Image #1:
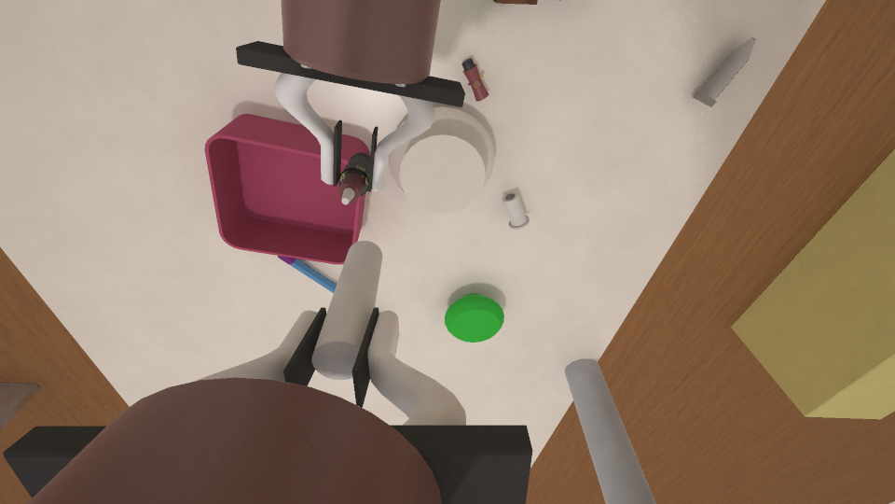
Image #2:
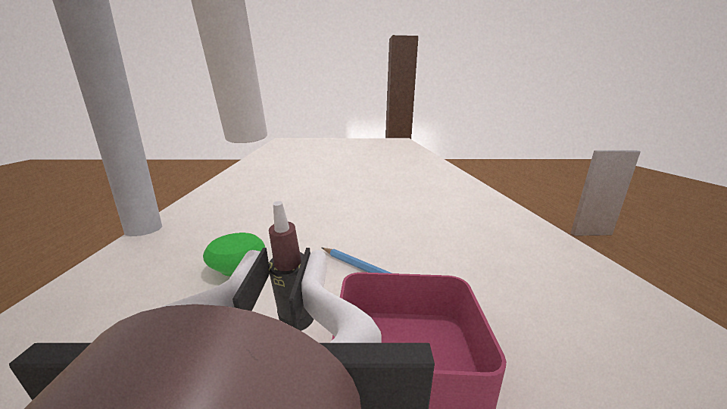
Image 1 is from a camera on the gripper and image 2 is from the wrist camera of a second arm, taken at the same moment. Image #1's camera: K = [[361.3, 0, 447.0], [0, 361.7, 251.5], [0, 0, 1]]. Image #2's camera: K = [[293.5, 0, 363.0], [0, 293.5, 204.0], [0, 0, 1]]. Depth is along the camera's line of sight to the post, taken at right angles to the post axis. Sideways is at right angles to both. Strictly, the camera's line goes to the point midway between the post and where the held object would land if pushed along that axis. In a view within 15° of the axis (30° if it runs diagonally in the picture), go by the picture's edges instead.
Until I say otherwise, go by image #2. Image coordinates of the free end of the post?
(277, 203)

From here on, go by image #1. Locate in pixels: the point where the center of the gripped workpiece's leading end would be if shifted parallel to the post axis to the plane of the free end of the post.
(370, 236)

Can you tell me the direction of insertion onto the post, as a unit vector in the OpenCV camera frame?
[-0.08, -0.47, 0.88]

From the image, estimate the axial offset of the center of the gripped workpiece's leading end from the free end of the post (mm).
17.7

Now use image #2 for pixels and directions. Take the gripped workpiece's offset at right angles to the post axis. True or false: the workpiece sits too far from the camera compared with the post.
True

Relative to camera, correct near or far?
Near

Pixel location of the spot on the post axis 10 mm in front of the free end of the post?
(272, 175)

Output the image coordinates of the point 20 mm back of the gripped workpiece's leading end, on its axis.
(233, 73)

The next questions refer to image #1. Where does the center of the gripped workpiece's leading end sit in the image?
(365, 255)

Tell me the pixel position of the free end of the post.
(345, 201)

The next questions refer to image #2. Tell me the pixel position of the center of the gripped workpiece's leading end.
(246, 137)

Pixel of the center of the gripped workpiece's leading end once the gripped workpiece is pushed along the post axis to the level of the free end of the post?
(256, 183)

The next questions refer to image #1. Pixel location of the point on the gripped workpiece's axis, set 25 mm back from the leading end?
(356, 290)
